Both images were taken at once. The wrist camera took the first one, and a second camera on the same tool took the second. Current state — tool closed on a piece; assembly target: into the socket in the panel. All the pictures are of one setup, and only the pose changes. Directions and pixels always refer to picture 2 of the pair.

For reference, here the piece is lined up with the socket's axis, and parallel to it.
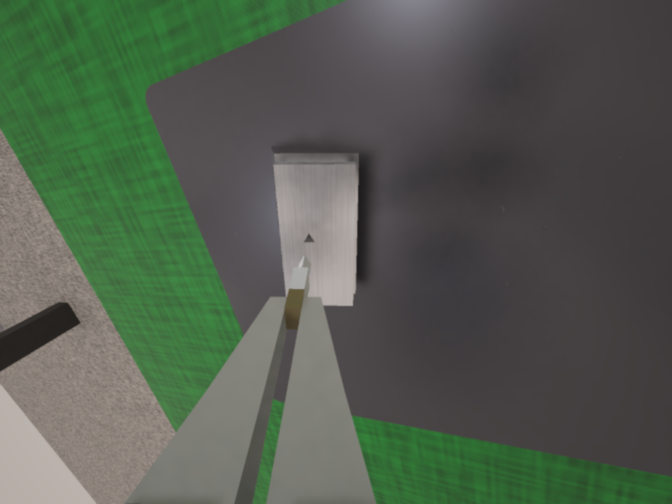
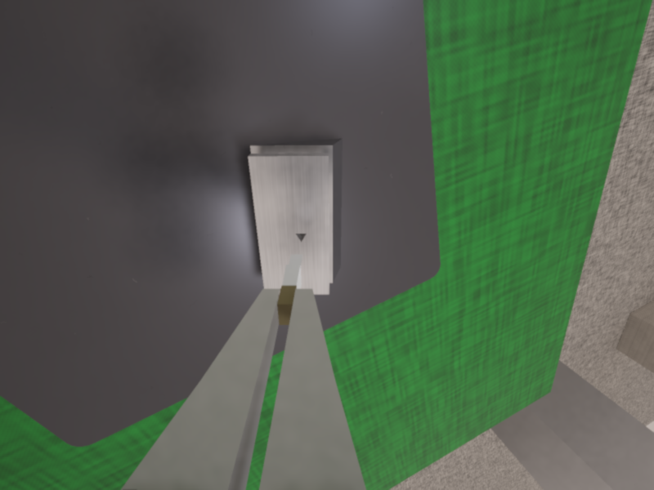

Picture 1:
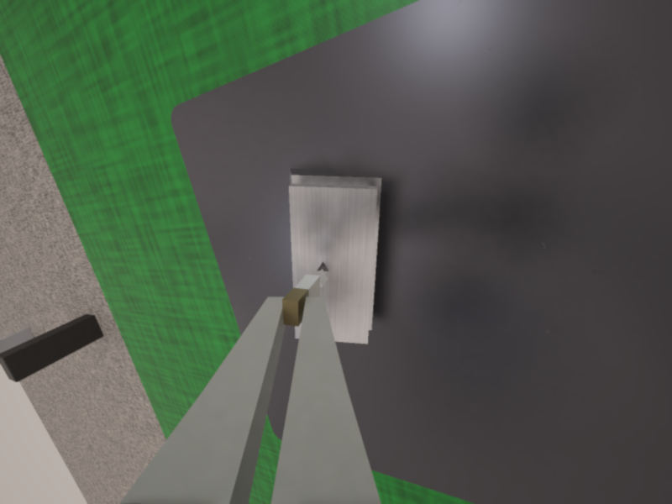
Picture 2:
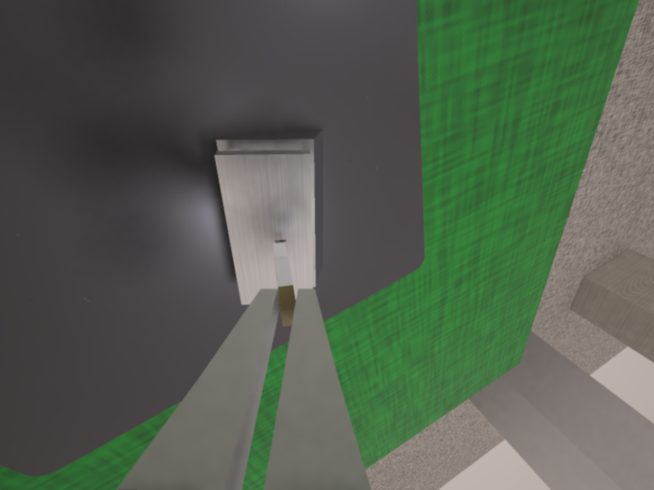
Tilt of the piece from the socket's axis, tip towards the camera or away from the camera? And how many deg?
7 degrees towards
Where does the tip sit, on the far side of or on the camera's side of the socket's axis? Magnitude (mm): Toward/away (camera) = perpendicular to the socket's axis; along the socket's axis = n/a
1.6 mm to the camera's side
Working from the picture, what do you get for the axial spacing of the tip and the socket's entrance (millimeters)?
4.9

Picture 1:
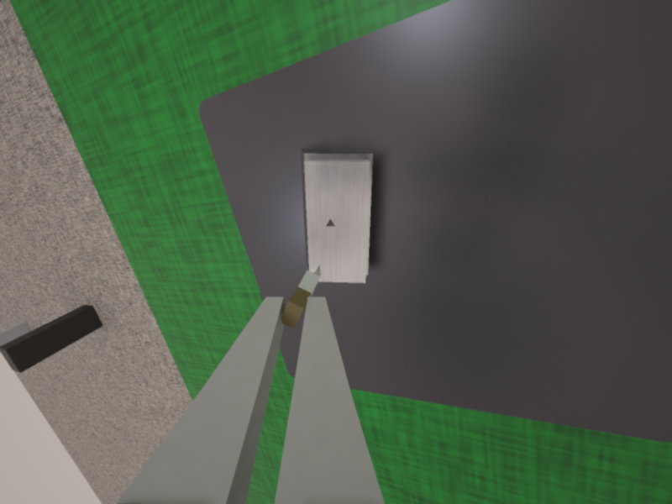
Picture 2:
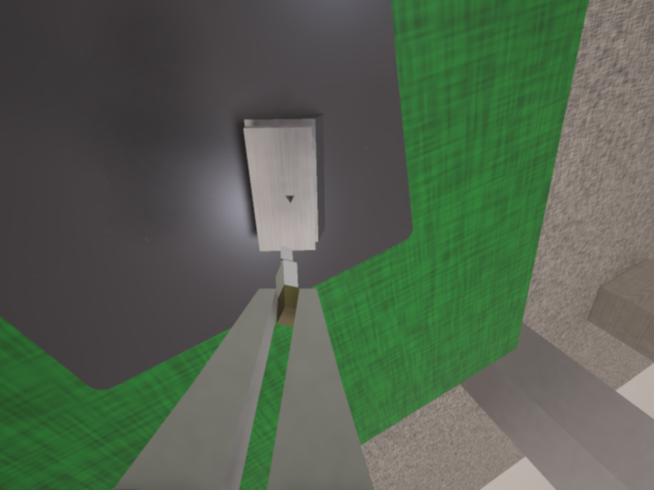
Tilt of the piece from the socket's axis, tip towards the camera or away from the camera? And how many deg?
4 degrees towards
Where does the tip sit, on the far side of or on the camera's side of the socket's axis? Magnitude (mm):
0.1 mm to the far side
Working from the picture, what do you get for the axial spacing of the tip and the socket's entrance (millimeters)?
66.2
